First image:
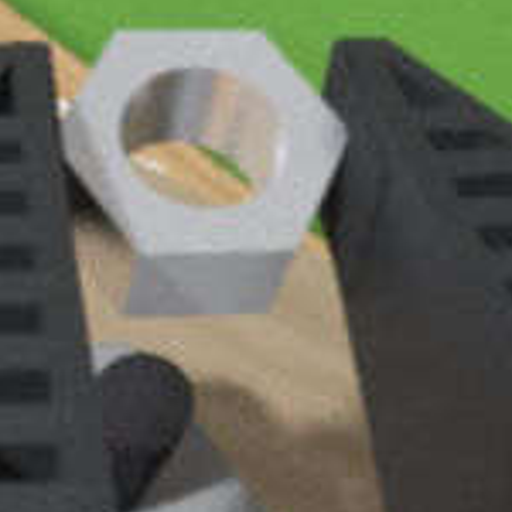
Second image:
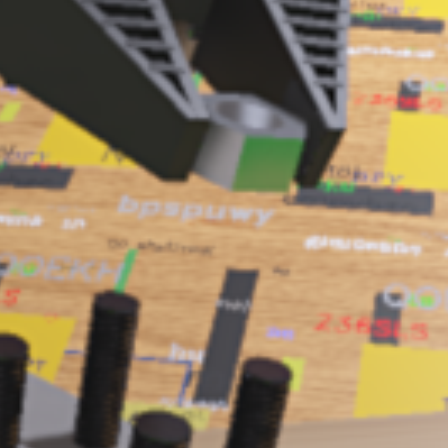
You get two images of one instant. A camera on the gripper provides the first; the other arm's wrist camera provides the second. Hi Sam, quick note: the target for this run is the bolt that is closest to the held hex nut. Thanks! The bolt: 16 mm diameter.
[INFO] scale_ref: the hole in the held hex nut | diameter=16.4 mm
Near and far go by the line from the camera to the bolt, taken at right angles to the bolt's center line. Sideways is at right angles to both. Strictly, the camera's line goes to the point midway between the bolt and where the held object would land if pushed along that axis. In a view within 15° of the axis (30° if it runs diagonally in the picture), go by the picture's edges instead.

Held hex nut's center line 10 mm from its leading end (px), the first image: [197, 155]
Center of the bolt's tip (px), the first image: [143, 399]
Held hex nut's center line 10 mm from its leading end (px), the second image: [245, 129]
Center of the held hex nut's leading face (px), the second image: [234, 169]
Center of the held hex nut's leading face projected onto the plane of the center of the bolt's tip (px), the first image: [104, 398]
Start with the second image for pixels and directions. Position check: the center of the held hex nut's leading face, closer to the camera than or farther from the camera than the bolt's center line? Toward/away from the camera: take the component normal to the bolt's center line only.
Farther
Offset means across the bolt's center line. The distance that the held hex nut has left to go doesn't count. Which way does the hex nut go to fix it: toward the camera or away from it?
Toward the camera, 2.5 mm.
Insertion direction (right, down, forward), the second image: [-0.20, 0.88, 0.43]
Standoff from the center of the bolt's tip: 67.0 mm
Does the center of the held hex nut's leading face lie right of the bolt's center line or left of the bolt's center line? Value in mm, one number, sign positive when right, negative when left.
5.2
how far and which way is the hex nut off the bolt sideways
5.2 mm right
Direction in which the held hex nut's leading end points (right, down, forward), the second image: [-0.25, 0.83, 0.50]
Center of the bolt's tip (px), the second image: [163, 423]
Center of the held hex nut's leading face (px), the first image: [182, 207]
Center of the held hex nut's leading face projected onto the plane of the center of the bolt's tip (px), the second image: [184, 422]
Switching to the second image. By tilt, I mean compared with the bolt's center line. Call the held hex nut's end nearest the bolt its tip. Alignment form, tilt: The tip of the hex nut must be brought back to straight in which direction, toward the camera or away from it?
The tip must be brought back 5° toward the camera.
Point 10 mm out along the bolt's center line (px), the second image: [170, 388]
